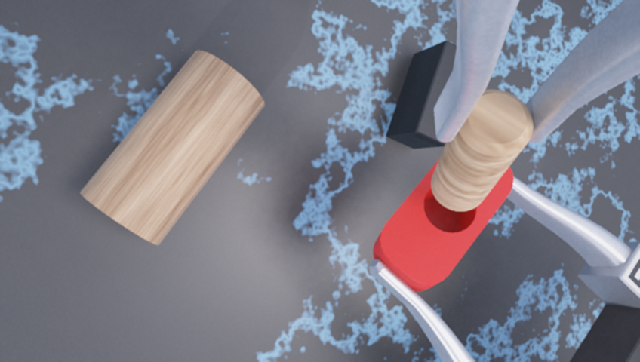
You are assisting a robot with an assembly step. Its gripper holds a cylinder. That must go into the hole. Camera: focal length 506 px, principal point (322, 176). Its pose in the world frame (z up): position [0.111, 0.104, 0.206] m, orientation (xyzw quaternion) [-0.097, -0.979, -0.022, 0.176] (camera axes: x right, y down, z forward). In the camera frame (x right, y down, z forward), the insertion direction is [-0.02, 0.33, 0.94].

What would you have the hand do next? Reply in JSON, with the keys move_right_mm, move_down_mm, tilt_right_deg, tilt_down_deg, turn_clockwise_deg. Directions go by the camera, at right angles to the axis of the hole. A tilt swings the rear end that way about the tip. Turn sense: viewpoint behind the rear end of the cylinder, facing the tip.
{"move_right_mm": 0.1, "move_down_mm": 3.2, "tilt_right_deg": 5, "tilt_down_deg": 1, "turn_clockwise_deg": 0}
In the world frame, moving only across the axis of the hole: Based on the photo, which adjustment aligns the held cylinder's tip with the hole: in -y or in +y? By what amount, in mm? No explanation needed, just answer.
+y, 2.9 mm
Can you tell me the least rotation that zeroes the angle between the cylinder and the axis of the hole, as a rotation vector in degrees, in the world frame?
[-2, -5, -1]
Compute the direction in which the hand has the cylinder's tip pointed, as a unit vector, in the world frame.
[-0.31, 0.42, -0.85]
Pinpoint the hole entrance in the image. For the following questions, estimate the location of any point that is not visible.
(450, 206)
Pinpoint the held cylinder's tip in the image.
(457, 187)
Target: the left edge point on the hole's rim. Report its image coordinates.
(423, 206)
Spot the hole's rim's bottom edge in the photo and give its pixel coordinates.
(452, 232)
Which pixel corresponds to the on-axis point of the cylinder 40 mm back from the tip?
(490, 129)
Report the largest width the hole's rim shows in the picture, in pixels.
55 px
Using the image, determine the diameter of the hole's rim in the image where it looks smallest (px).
49 px
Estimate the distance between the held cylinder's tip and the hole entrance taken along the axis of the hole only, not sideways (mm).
10.0 mm
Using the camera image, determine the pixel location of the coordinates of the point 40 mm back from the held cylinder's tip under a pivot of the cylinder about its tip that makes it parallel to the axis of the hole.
(507, 131)
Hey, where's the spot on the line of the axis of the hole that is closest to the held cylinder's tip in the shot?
(458, 197)
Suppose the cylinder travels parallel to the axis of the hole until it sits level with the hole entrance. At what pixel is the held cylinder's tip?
(448, 197)
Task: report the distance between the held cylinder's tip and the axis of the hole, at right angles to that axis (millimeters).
3.2 mm
